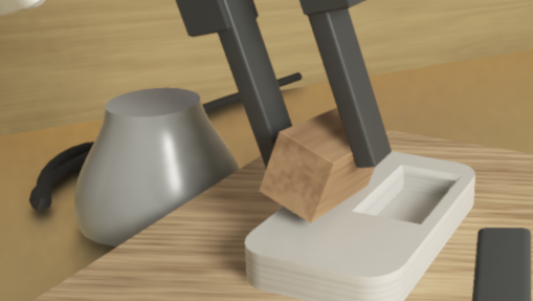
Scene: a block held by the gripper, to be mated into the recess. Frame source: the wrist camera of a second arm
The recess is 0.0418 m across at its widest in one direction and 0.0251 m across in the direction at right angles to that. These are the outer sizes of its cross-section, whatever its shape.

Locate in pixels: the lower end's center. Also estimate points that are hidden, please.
(316, 188)
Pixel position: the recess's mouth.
(410, 192)
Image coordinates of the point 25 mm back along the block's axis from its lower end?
(336, 135)
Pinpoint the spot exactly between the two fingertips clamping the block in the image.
(329, 164)
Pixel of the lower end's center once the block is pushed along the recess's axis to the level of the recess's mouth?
(316, 201)
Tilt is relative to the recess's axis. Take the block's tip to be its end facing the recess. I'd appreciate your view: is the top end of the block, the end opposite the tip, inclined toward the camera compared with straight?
Yes
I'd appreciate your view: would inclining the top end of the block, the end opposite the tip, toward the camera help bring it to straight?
No
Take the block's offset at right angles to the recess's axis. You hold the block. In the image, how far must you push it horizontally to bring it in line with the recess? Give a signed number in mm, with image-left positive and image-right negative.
-37.3 mm
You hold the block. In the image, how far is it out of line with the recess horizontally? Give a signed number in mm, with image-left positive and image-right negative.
+37.3 mm
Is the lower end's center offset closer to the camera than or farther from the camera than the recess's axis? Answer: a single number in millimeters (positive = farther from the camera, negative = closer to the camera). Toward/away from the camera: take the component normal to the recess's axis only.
-4.6
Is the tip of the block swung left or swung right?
It's swung left.
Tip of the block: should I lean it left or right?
Right.
